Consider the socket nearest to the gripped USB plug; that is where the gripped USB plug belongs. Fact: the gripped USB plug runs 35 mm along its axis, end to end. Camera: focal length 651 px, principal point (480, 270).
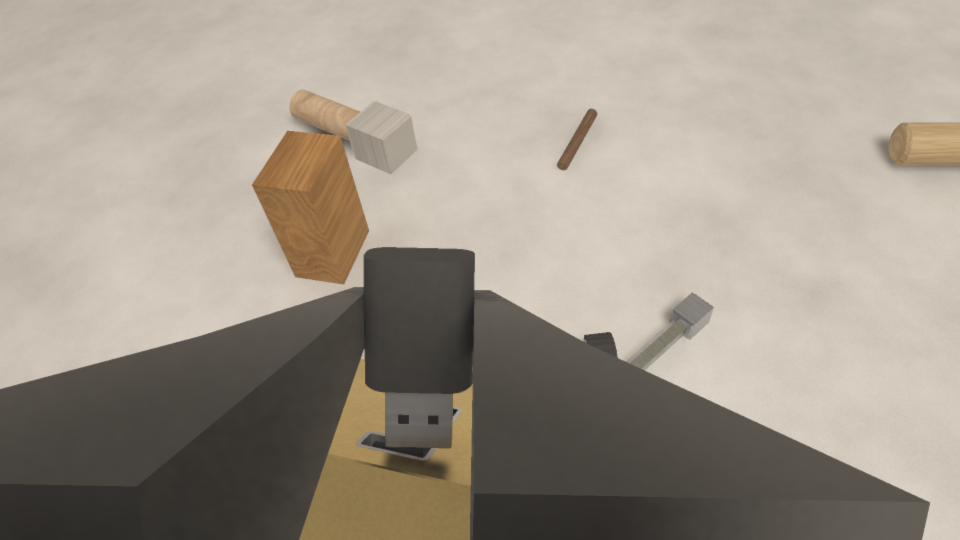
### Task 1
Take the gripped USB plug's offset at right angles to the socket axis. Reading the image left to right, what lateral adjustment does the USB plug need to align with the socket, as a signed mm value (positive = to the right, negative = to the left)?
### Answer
-4.2 mm
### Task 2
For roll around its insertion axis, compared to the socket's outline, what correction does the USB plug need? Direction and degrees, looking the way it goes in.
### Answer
Clockwise 14°
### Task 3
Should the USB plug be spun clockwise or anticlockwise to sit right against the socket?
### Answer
clockwise
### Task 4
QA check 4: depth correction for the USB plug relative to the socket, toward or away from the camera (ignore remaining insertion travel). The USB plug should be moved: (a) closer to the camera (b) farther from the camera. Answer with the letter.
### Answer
b
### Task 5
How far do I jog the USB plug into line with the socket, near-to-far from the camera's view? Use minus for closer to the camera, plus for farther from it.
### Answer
+1.9 mm
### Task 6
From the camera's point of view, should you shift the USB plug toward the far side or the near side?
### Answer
The far side
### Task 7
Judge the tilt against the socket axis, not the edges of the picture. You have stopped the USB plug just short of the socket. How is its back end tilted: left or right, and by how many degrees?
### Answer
Left, 5°
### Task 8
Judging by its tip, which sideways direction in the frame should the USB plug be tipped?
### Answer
Left
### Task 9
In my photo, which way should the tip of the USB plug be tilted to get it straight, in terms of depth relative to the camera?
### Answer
Toward the camera
